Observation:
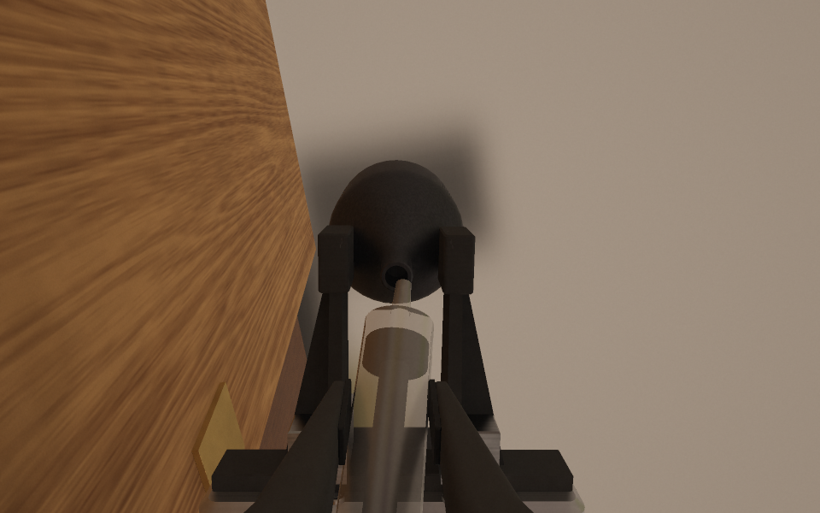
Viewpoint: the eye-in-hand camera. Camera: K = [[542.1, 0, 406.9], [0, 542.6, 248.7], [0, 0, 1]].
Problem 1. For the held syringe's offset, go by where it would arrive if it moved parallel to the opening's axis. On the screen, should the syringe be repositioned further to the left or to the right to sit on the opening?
It should be repositioned further to the left.

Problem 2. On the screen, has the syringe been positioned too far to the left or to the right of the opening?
It has been positioned too far to the right.

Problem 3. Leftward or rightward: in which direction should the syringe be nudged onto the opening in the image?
Leftward

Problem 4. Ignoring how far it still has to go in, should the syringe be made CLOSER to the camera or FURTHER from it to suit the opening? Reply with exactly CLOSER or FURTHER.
CLOSER

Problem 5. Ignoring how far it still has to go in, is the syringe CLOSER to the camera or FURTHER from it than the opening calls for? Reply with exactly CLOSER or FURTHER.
FURTHER

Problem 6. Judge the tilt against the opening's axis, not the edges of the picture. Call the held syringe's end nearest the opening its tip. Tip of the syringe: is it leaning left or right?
Right.

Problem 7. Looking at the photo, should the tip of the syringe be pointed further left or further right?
It should be pointed further left.

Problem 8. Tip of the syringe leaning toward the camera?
Yes

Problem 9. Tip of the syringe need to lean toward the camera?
No

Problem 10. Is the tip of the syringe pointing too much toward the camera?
Yes
